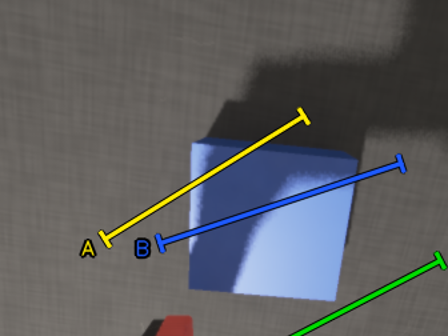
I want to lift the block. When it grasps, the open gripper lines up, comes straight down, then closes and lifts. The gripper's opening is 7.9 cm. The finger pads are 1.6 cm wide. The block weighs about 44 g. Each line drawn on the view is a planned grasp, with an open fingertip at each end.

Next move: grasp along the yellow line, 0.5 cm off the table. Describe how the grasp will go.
It slips out as the fingers close.
